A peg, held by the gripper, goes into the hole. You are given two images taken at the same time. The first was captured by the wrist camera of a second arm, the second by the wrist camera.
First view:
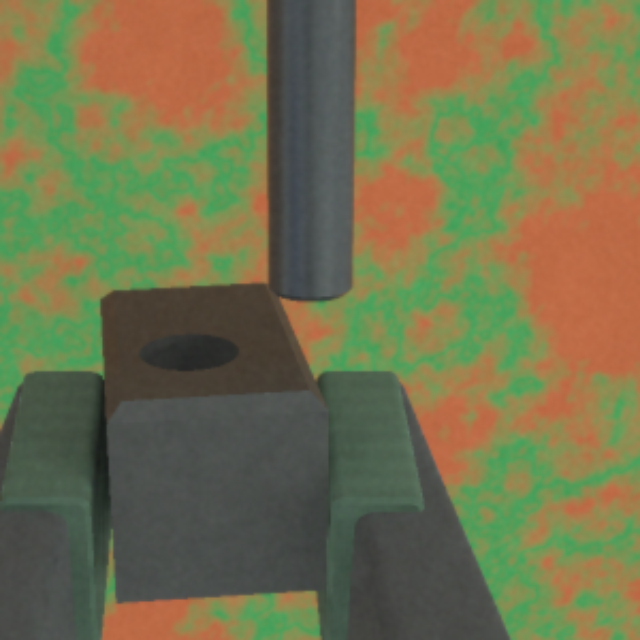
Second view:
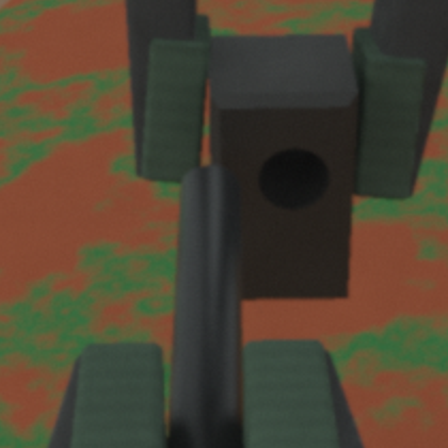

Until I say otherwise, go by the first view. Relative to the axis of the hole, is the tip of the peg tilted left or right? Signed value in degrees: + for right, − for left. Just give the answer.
-1

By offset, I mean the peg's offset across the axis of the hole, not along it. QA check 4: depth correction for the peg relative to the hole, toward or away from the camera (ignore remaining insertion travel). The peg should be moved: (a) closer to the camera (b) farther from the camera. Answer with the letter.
b

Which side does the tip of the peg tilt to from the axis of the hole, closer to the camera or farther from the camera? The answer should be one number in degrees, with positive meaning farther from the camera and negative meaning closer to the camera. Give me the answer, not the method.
-3
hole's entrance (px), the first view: (189, 351)
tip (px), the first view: (310, 292)
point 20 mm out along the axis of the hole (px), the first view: (182, 159)
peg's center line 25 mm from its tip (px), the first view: (311, 35)
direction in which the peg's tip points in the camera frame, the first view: [0.02, 0.97, 0.25]
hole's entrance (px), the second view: (294, 179)
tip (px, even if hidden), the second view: (210, 187)
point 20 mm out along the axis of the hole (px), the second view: (302, 258)
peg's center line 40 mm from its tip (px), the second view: (206, 386)
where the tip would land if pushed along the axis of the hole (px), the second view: (210, 162)
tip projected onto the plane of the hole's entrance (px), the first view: (310, 356)
